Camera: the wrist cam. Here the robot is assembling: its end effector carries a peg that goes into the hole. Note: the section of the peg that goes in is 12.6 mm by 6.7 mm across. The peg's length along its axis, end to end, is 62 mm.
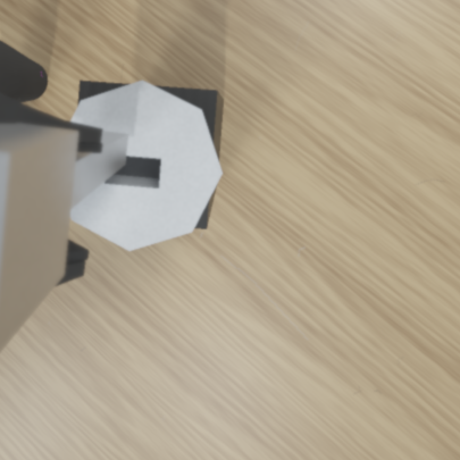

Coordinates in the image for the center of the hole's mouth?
(132, 171)

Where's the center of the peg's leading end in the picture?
(99, 145)

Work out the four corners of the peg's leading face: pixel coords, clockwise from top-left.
(73, 126), (128, 134), (125, 164), (70, 156)

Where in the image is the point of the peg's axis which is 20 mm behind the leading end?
(68, 160)

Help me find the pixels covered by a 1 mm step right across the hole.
4.2

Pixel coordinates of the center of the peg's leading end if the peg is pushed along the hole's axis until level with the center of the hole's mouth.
(104, 142)

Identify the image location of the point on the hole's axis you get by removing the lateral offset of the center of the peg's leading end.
(130, 176)

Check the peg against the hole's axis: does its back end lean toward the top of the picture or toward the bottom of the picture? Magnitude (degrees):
3 degrees down

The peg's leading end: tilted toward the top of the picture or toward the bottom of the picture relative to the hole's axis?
Up

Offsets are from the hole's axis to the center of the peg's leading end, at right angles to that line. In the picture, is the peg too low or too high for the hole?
It's too high in the picture.

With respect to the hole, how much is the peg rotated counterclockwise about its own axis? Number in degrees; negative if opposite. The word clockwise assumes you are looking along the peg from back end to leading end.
-2

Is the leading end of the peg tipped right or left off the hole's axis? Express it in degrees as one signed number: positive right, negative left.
7

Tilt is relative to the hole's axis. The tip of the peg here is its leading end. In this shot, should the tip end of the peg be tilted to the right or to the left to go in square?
It should be tilted to the left.

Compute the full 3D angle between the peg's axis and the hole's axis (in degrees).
7
